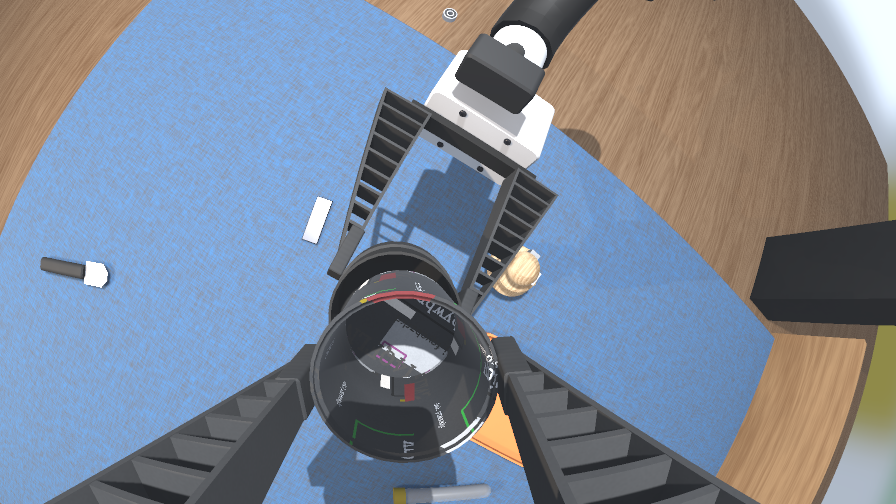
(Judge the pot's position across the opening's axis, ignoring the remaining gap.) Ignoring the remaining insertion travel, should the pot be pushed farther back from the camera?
No.
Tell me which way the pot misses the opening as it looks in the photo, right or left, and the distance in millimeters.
Right, 2.2 millimeters
